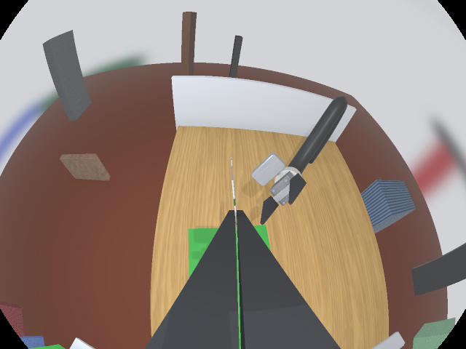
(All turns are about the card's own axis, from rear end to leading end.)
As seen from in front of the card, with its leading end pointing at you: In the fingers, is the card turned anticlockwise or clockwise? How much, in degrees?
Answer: Clockwise, 5°
